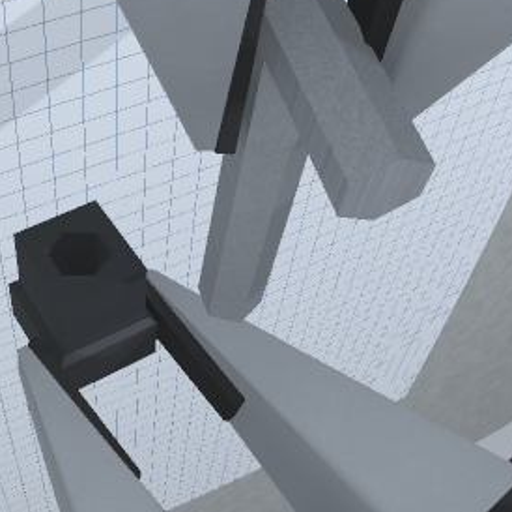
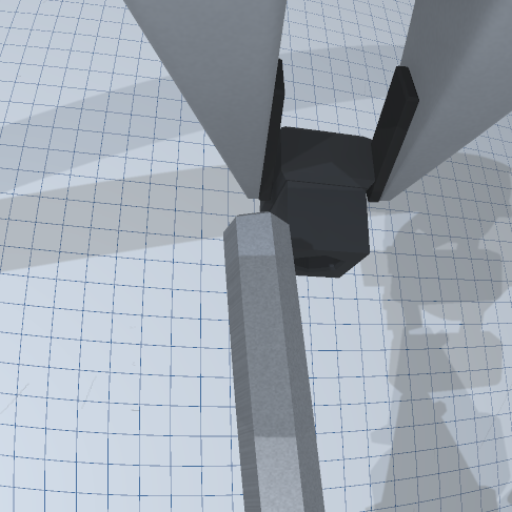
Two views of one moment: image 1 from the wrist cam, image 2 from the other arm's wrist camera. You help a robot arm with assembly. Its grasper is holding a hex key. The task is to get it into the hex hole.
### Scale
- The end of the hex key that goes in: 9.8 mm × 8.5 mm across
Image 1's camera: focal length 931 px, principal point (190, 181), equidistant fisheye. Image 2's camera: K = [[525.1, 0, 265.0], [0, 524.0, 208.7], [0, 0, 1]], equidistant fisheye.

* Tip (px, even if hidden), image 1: (229, 296)
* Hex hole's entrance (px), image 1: (79, 251)
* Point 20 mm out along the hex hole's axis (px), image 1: (75, 161)
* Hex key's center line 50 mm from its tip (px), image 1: (282, 83)
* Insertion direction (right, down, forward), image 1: [-0.06, 0.69, 0.72]
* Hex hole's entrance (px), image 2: (316, 264)
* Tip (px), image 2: (255, 225)
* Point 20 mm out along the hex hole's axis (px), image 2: (317, 370)
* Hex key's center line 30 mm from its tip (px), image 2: (276, 431)
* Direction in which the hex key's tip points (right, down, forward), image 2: [-0.09, -0.86, 0.51]
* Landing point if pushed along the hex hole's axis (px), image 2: (255, 220)
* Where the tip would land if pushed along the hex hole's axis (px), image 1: (228, 299)

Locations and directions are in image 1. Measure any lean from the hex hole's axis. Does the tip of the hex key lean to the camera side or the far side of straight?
It leans to the far side, by 10°.

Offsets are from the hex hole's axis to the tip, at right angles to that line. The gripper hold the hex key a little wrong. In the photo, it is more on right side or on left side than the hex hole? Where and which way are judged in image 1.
Right side

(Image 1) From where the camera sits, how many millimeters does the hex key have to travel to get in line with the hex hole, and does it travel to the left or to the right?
23.5 mm, to the left

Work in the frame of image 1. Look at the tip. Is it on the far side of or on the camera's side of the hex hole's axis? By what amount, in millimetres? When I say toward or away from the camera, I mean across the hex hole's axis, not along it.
Camera's side, 7.9 mm

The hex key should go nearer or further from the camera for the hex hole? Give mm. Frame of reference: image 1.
Further, 7.9 mm.

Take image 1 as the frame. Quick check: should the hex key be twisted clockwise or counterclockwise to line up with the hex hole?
counterclockwise

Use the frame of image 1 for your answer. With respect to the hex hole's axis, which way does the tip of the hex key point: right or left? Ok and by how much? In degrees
Left, 1°

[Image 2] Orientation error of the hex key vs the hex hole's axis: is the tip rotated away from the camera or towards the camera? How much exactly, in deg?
Away, 7°

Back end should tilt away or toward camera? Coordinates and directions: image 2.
away

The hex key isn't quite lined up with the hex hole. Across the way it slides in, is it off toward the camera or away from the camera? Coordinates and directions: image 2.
toward

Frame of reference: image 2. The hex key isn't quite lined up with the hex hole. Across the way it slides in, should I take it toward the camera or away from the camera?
away
